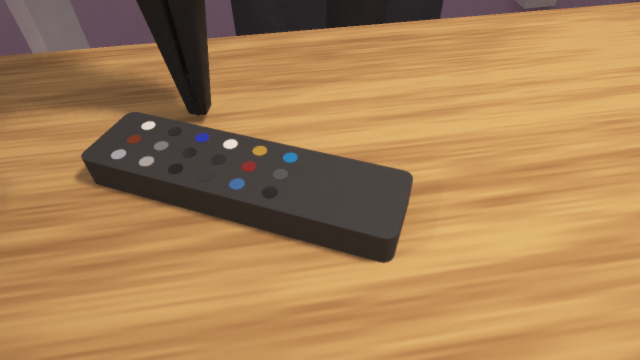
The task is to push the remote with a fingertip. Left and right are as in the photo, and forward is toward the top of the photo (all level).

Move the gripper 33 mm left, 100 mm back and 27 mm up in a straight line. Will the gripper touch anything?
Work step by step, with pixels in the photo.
Path of the gripper's tip: (200, 110) to (43, 208)
Height above the table: 6 mm to 34 mm
After 19 mm, a finger hits the remote at (166, 119).
Answer: Yes.
